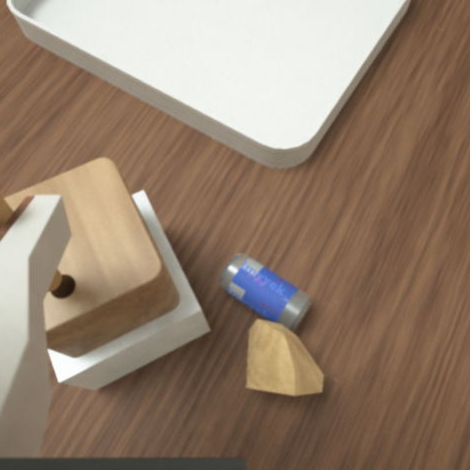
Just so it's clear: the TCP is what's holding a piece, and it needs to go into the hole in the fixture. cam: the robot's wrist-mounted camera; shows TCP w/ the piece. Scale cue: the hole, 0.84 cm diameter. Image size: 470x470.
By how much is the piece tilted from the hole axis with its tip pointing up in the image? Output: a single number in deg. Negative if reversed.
-1
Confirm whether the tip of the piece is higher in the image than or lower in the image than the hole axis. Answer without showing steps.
Lower
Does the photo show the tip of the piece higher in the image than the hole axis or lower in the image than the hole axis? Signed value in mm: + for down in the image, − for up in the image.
0.8
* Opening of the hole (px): x=62, y=286
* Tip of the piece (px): x=47, y=279
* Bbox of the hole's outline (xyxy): [49, 274, 75, 298]
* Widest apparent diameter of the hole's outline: 27 px
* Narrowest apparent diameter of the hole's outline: 23 px
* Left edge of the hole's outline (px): x=50, y=286
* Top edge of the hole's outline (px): x=64, y=274
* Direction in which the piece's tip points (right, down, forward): [-0.12, 0.42, 0.90]
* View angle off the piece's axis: 24°
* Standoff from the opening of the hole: 10.8 mm
